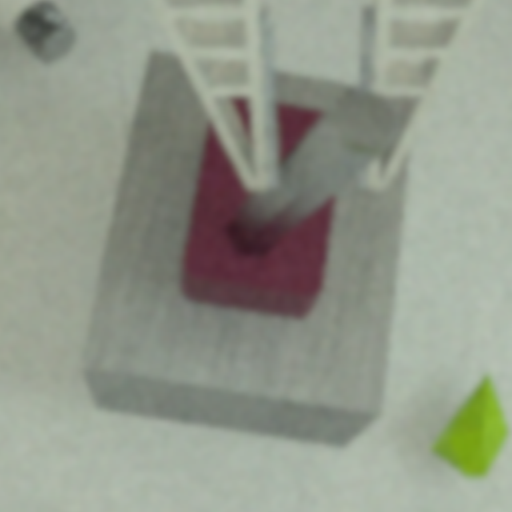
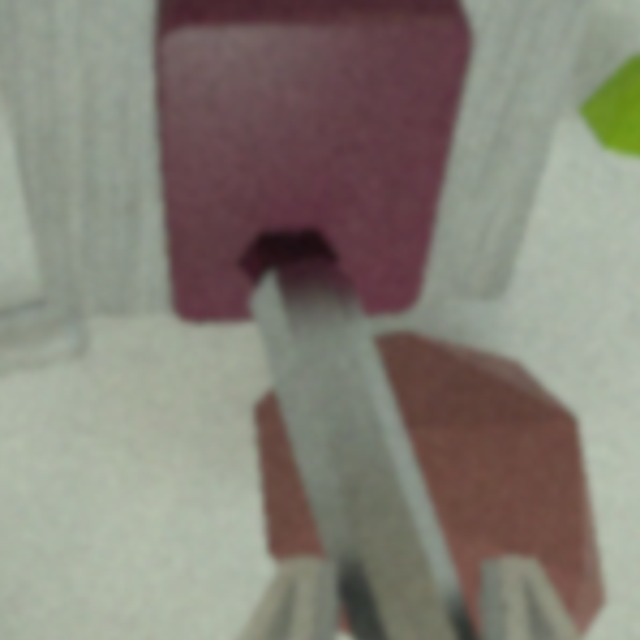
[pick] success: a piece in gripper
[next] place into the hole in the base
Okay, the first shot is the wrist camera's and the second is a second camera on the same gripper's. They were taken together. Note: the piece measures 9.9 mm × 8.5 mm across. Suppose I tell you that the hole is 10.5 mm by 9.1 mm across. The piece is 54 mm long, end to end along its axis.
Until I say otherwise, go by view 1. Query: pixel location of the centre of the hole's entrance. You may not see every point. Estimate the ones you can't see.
(252, 233)

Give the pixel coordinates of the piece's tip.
(258, 221)

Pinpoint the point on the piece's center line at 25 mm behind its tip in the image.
(299, 182)

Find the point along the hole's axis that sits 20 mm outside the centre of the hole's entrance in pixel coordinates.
(264, 188)

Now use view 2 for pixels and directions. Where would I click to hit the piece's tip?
(298, 283)

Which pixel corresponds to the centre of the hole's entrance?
(288, 260)

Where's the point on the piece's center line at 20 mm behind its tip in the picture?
(359, 472)

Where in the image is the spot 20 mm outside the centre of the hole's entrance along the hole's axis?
(308, 436)

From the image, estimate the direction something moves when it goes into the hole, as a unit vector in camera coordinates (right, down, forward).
[-0.15, -0.82, 0.55]

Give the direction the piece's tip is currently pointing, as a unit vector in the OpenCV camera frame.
[-0.31, -0.85, 0.42]

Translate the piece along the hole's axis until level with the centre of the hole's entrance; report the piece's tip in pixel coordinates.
(295, 254)

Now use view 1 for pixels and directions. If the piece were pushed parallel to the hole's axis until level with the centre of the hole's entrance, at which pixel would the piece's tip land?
(256, 229)

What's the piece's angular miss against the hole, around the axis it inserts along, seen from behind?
7 degrees counterclockwise

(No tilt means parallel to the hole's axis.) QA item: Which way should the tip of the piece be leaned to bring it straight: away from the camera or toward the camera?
The tip should be leaned 6° toward the camera.

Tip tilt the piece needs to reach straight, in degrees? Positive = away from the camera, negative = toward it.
-6°

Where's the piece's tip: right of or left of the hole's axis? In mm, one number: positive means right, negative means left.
1

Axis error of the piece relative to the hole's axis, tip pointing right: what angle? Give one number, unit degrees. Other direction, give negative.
-11

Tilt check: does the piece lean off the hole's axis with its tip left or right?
left
